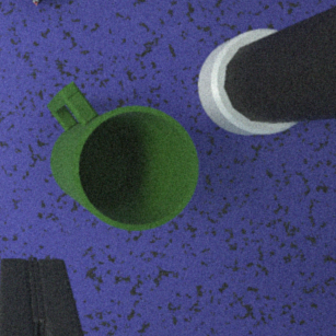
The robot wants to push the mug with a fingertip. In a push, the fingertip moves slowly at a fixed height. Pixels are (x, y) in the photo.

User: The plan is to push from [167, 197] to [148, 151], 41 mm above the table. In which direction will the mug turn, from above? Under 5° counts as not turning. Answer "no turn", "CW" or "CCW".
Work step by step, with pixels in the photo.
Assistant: In the photo, it goes mostly up.
The center of mass is at [100, 157].
The push's line passes right of the center of mass.
Pushing up, right of the center of mass, turns it counterclockwise.
Answer: CCW
